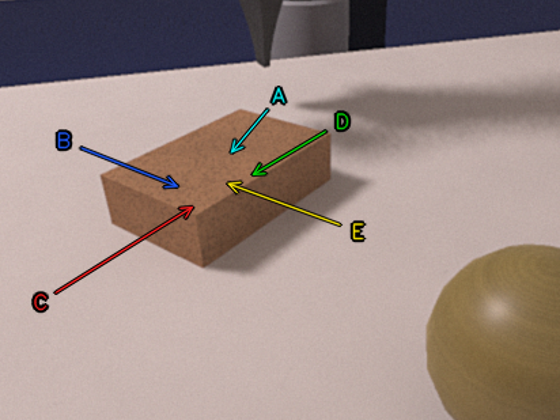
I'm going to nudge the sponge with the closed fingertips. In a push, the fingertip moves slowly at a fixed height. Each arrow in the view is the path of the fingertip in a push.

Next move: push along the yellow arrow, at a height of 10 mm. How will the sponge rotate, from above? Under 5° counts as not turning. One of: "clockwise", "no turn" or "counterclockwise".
no turn
